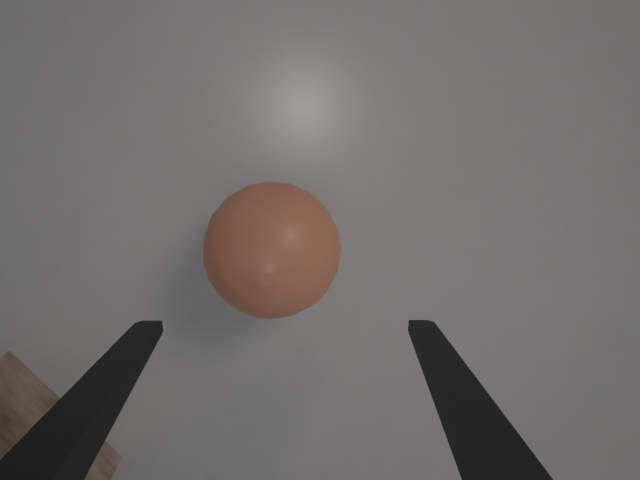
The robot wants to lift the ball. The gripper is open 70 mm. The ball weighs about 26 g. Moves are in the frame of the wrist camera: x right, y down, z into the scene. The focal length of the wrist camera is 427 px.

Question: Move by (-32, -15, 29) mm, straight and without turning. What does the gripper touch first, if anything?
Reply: The ball
